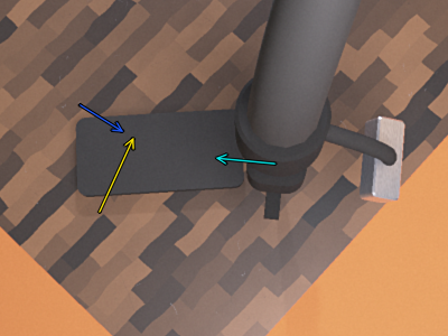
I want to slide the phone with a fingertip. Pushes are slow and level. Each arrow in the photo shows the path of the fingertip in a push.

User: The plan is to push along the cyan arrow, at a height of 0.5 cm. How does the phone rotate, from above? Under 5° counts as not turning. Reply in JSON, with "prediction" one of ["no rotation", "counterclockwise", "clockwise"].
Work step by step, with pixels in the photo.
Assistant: The push goes from (275, 163) to (217, 158).
In the photo, it goes mostly left.
The center of mass is at (159, 152).
The push's line passes through the center of mass.
Pushing left, through the center of mass, slides it with almost no turn.
Answer: {"prediction": "no rotation"}
